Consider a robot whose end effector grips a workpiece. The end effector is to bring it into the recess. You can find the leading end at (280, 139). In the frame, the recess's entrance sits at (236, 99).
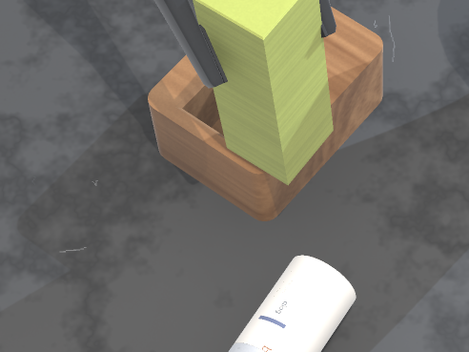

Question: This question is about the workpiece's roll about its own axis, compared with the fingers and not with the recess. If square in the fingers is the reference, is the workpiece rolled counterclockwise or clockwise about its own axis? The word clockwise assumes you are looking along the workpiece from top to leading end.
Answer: Counterclockwise
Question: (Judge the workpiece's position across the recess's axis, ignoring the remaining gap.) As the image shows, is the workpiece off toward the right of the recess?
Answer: Yes
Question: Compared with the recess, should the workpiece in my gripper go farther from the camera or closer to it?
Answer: It should go farther from the camera.
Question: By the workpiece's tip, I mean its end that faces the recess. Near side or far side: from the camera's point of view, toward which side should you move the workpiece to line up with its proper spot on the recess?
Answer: Far side
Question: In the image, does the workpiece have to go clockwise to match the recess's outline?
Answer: Yes.
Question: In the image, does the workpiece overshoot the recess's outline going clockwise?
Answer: No.
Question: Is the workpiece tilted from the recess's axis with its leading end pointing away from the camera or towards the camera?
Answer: Away
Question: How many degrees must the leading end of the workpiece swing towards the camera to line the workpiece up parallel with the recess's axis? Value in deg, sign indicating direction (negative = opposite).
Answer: 2
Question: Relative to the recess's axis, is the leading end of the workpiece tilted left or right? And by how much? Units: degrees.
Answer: Right, 2 degrees
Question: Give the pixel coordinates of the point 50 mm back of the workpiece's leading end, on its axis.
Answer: (266, 59)
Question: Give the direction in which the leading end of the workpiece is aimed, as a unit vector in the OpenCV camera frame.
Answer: [0.04, 0.43, 0.90]
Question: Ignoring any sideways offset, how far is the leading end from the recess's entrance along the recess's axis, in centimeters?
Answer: 0.27 cm
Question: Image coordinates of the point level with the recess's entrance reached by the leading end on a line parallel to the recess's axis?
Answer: (280, 144)
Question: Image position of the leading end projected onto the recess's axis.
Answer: (236, 95)
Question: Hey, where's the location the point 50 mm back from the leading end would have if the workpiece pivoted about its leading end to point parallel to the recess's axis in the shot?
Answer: (272, 53)
